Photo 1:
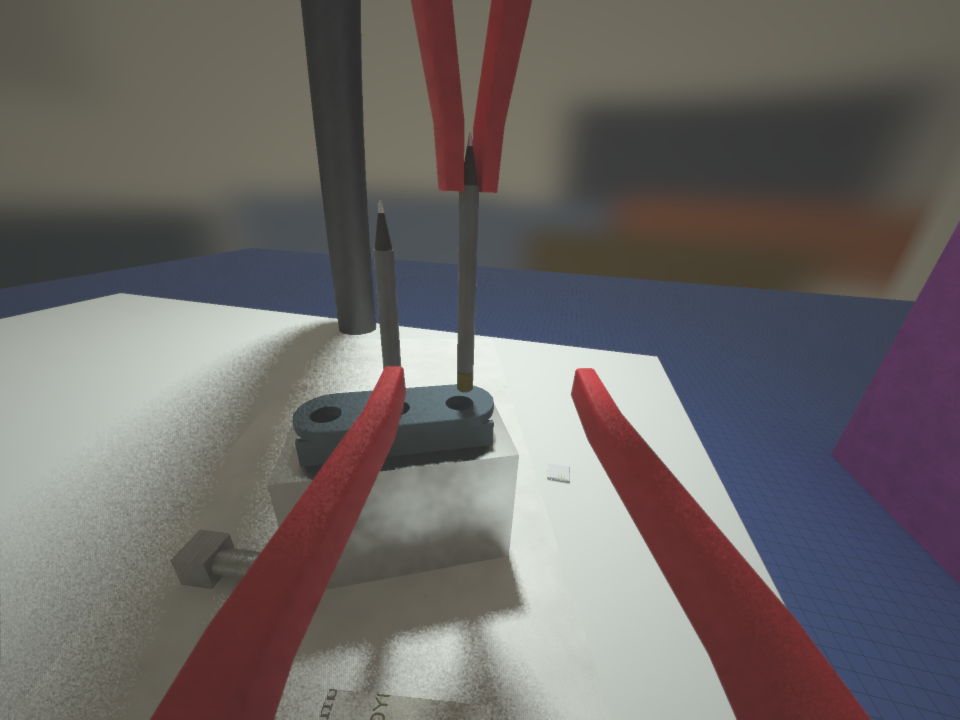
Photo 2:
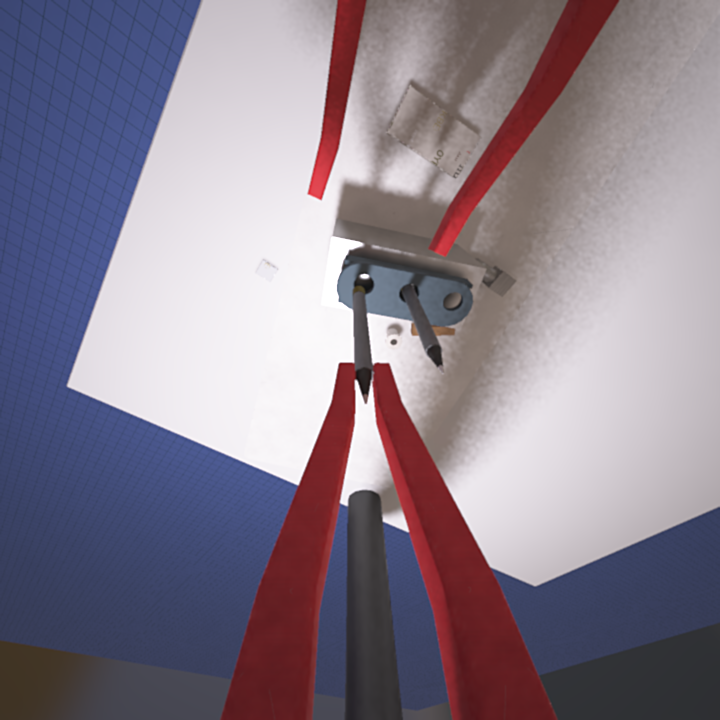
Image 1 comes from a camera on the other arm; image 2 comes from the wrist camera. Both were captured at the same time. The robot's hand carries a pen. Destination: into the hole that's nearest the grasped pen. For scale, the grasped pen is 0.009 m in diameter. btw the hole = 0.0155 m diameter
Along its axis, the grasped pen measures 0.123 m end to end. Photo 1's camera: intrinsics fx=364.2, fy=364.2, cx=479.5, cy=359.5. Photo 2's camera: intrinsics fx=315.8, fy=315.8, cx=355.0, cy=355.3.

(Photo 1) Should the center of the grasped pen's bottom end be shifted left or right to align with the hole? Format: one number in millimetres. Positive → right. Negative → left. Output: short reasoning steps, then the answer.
Leading end at (464, 389), hole at (459, 402)
Gap along the axis ≈ 6.4 mm
Pushed straight in, it lands at (464, 399)
Its miss has a component of 5.2 px right
Scale that way ≈ 1.78 px/mm
Offset = 5.2 / 1.78 = 2.9 mm
Answer: -2.9
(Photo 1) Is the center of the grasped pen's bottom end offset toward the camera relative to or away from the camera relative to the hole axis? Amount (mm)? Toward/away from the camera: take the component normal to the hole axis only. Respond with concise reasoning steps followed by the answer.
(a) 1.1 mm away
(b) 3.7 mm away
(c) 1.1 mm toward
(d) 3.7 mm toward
Photo 1: leading end at (464, 389), hole at (459, 402)
Photo 2: leading end at (358, 291), hole at (363, 285)
Let g be the gap along the axis, d the offset away from photo 1's camera, and s the offset to the right in photo 1
s ≈ 2.9 mm
In photo 1 it looks 7.4 mm out along the axis: 0.85 g + 0.52 d = 7.4
In photo 2 it looks 4.0 mm out along the axis: 0.35 g + 0.82 d - 0.45 s = 4.0
Solving: g = 6.4 mm, d = 3.7 mm
Answer: b
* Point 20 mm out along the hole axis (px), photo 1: (459, 370)
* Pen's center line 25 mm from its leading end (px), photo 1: (465, 348)
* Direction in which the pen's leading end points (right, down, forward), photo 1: [-0.04, 0.91, 0.42]
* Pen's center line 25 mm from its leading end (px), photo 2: (359, 305)
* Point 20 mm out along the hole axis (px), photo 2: (365, 295)
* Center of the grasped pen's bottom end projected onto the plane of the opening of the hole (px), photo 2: (358, 288)
